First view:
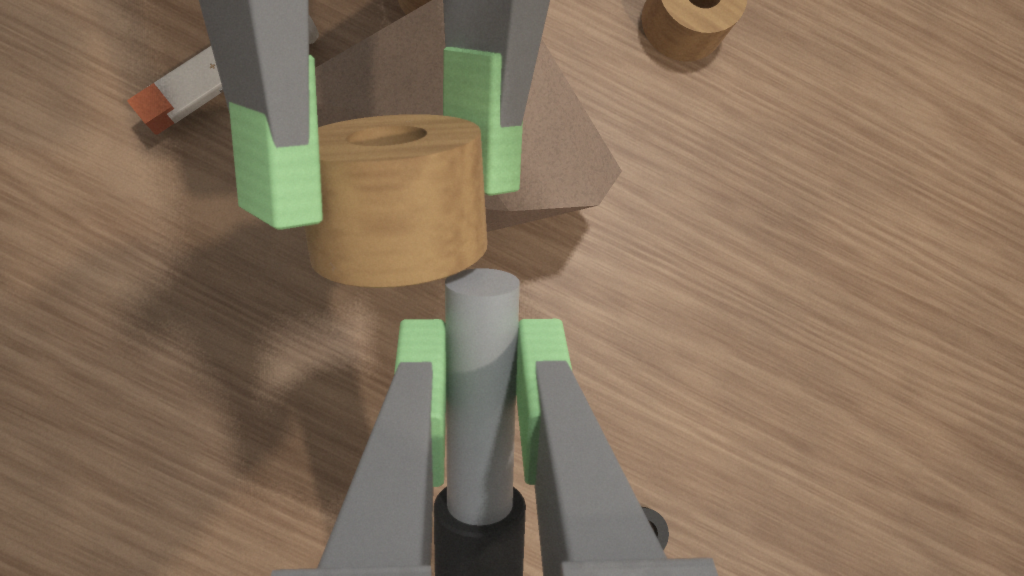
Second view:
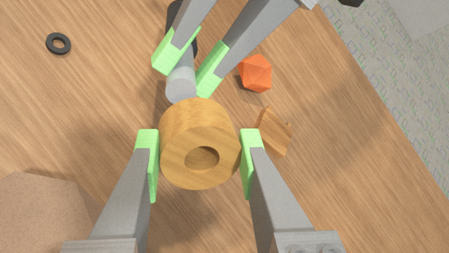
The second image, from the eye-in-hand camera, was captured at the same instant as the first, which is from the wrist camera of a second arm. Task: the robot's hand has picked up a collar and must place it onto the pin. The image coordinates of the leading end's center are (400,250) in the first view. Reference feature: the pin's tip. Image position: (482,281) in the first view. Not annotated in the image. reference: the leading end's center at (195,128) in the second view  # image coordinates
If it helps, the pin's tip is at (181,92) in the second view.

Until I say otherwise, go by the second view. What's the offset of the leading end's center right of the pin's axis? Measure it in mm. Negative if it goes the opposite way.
+5.3
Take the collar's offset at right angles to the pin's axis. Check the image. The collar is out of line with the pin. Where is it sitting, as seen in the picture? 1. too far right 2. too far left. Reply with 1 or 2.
1
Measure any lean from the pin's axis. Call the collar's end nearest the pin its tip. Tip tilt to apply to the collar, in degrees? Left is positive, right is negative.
-5°
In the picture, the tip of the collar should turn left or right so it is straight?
right
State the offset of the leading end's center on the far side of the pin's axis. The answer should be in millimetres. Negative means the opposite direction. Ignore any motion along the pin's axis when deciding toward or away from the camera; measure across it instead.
+17.9
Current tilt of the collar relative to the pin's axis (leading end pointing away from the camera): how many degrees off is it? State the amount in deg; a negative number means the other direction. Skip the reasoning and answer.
0
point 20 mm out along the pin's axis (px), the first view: (483,171)
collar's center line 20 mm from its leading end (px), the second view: (201,157)
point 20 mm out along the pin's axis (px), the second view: (181,117)
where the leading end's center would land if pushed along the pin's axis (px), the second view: (194,126)
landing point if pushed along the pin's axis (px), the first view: (400,260)
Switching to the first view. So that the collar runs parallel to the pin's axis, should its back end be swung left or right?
right
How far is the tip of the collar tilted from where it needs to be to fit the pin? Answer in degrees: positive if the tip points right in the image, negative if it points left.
+4°
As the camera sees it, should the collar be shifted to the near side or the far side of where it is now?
the near side
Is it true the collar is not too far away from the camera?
No
